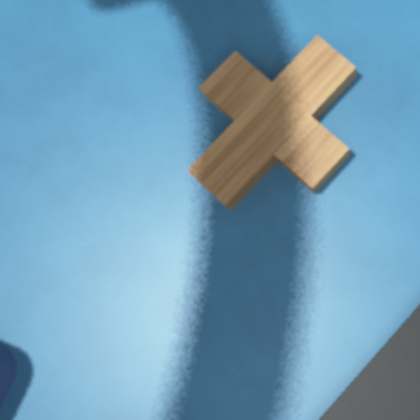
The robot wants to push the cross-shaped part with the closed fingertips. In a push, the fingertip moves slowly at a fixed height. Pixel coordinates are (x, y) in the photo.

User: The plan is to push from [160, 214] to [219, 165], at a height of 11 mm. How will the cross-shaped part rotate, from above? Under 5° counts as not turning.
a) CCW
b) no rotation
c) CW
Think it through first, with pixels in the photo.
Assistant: In the photo, it goes mostly right.
The center of mass is at [274, 122].
The push's line passes through the center of mass.
Pushing right, through the center of mass, slides it with almost no turn.
Answer: b
